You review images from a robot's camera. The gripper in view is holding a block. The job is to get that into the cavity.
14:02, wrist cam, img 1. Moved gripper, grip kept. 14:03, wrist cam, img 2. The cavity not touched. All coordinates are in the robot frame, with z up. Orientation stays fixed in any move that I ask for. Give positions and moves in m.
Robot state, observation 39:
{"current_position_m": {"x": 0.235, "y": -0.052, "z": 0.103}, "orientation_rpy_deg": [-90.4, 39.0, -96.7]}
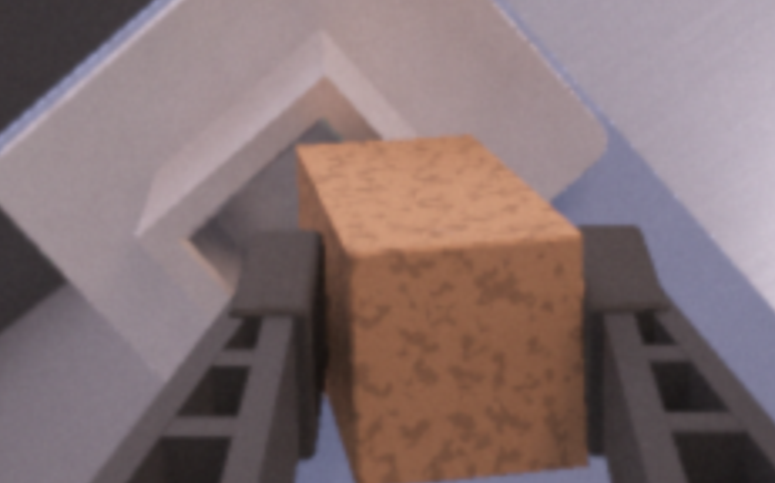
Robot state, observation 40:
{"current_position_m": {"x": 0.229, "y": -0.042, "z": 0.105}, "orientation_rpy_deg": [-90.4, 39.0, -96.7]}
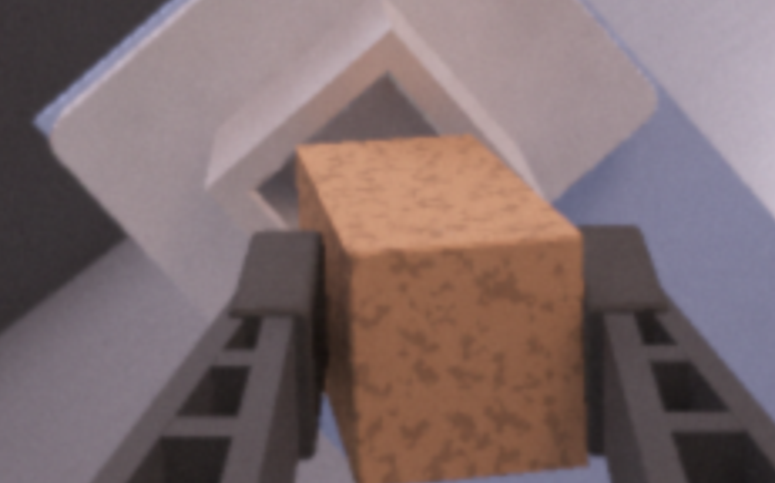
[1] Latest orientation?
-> [-90.4, 39.0, -96.7]
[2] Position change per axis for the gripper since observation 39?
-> {"x": -0.006, "y": 0.010, "z": 0.002}
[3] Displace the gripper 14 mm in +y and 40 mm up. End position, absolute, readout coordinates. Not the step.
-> {"x": 0.229, "y": -0.028, "z": 0.145}
